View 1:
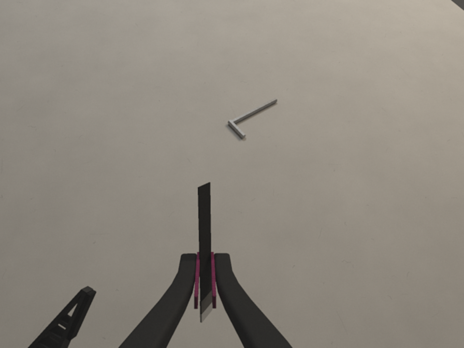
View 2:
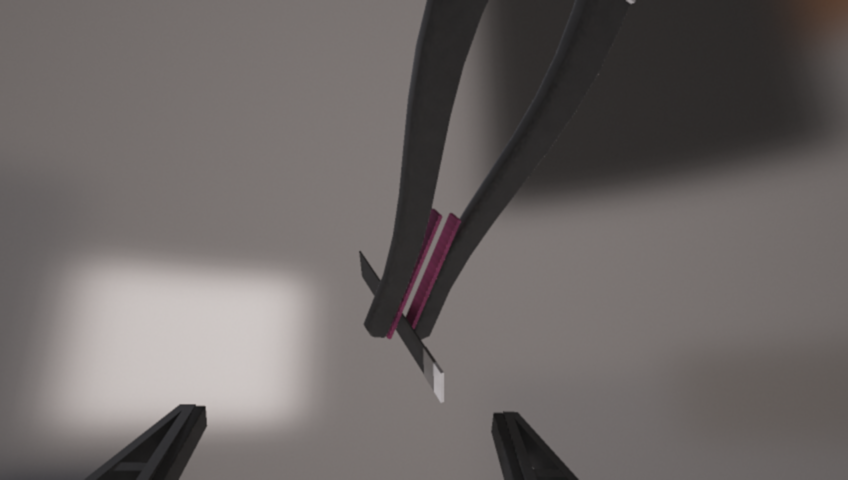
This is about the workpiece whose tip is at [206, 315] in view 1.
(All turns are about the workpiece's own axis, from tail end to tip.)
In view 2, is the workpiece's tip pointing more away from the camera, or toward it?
toward
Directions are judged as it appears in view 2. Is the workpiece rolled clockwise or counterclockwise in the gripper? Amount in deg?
counterclockwise, 26.6°
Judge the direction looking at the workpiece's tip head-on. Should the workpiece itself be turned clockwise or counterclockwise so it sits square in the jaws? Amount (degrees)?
clockwise, 26.6°
